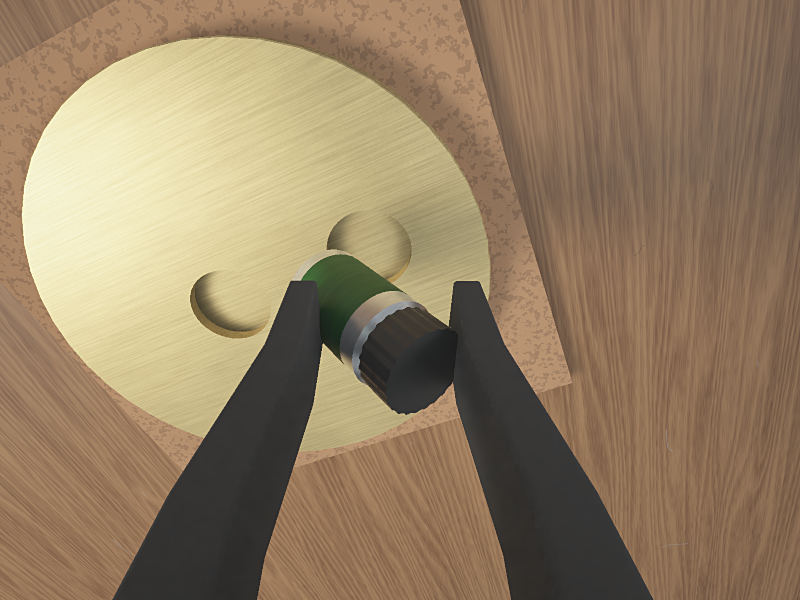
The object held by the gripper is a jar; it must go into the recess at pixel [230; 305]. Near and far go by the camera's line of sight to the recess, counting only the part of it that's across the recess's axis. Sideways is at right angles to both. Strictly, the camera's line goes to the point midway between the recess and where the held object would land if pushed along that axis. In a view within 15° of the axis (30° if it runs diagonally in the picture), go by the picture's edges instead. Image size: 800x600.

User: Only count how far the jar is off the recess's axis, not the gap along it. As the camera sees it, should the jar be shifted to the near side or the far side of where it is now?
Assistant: the far side
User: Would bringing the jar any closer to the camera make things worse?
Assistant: Yes
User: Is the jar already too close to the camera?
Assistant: Yes
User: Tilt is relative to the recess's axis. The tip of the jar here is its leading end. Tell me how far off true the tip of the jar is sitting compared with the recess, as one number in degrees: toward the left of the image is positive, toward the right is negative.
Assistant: 32°
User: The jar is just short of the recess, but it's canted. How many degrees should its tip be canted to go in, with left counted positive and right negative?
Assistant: -32°
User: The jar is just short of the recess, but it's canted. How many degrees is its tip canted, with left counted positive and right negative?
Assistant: +32°
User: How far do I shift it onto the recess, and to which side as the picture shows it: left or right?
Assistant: 26.7 mm to the left
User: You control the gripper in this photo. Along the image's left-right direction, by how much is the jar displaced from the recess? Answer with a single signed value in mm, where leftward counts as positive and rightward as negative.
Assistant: -26.7 mm
